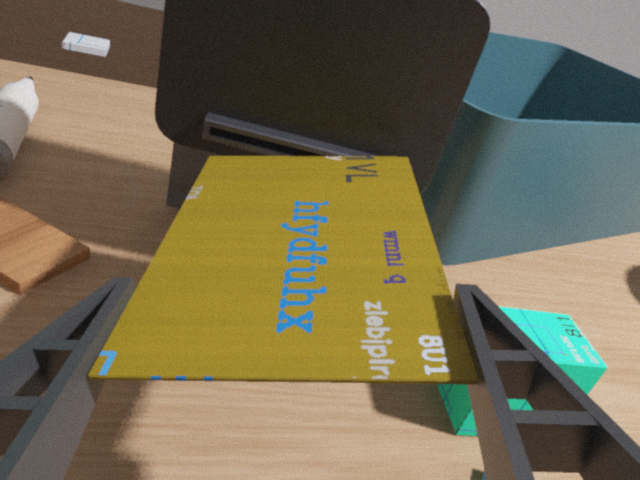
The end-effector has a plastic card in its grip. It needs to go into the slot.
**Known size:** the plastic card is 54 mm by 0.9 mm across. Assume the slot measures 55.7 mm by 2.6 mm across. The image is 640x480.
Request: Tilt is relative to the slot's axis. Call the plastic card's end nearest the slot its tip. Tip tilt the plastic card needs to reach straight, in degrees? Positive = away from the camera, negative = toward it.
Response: -2°

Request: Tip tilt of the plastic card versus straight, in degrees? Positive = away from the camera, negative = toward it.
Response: +2°

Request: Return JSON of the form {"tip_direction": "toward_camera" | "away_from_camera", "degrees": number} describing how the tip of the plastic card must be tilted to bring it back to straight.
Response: {"tip_direction": "toward_camera", "degrees": 2}

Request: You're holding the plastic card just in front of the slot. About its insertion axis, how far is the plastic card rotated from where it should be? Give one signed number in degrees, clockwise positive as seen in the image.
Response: -15°

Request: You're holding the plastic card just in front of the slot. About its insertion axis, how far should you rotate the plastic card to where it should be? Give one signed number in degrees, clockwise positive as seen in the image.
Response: +15°
